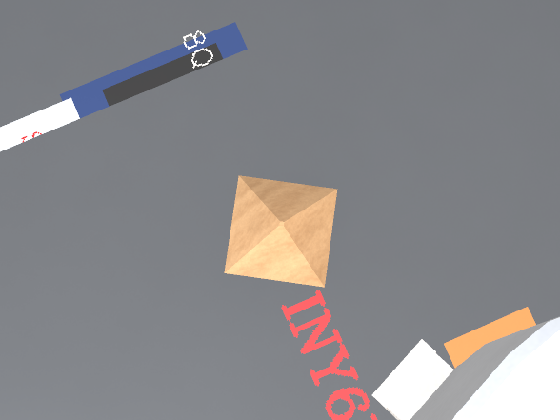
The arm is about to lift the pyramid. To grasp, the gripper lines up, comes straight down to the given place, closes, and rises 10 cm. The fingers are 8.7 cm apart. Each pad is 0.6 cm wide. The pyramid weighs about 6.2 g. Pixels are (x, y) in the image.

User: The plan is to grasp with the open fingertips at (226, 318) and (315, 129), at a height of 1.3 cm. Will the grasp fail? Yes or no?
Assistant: Yes
